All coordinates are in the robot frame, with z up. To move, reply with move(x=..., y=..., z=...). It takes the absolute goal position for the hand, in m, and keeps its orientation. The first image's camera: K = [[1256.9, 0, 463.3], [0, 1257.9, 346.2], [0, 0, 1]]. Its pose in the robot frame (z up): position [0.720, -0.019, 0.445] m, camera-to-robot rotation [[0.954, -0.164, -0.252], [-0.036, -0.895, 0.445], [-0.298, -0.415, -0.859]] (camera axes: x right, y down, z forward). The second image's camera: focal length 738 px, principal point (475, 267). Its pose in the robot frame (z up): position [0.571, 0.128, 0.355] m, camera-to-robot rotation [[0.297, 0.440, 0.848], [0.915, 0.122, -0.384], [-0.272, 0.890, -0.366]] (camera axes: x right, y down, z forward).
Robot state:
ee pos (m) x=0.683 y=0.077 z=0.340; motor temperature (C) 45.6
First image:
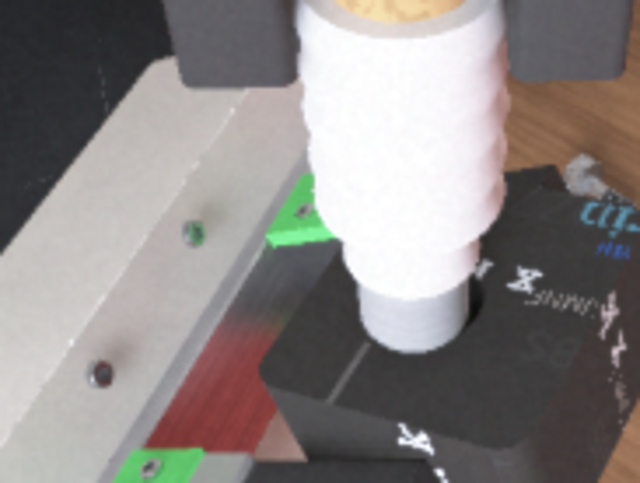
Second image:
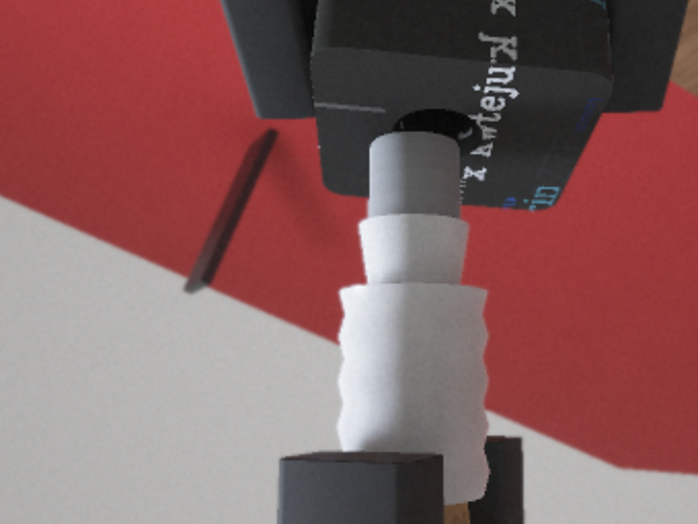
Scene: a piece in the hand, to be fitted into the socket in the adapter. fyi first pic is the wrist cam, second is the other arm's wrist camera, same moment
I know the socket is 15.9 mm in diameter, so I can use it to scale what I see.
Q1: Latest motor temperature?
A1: 45.6 C

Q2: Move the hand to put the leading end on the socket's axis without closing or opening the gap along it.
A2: move(x=0.685, y=0.080, z=0.339)
